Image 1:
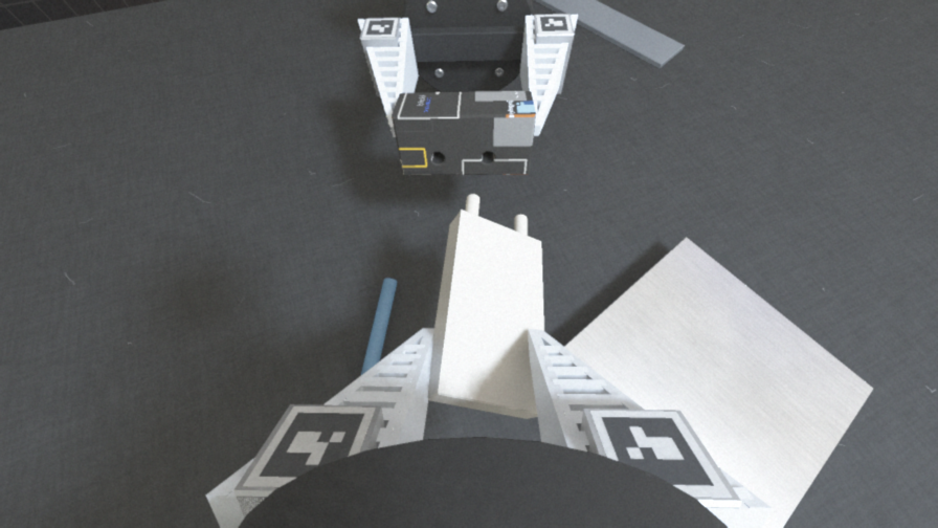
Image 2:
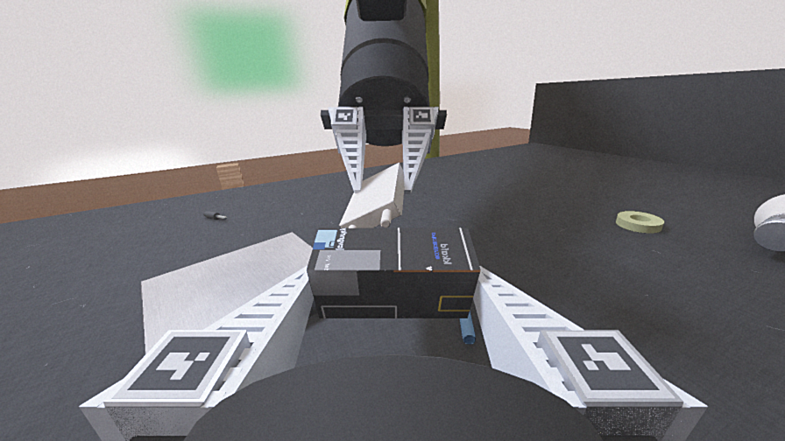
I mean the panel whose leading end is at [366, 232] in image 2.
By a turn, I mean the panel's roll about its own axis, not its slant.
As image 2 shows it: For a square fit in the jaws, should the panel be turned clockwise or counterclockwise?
clockwise
